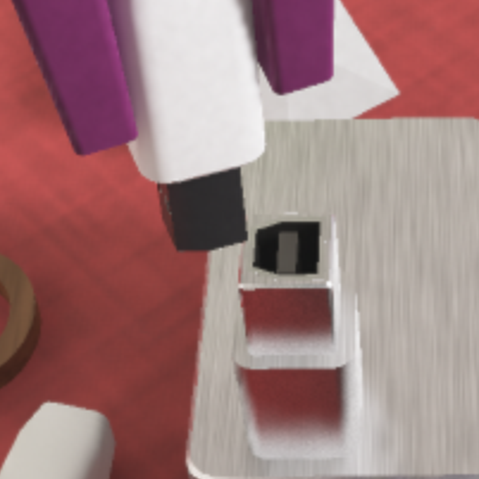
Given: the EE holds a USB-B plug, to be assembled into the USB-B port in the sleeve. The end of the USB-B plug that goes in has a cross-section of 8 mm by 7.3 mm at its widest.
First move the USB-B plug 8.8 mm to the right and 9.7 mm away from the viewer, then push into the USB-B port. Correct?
Not yet. Tilt the USB-B plug's back end 6° toward the viewer, pivoting on its bottom. Turn it 22° clockwise, as seen from its back end. Then make that move, and slide it straight in.
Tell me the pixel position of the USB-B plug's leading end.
x=203, y=228
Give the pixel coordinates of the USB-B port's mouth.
x=286, y=248
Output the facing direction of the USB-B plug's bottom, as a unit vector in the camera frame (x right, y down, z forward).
[0.02, 0.72, 0.69]
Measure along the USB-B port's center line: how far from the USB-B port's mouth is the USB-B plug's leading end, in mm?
15.8 mm
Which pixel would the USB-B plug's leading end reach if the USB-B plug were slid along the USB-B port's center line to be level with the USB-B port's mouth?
x=220, y=322
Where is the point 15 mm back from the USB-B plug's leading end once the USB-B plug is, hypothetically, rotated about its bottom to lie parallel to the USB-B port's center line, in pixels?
x=184, y=123
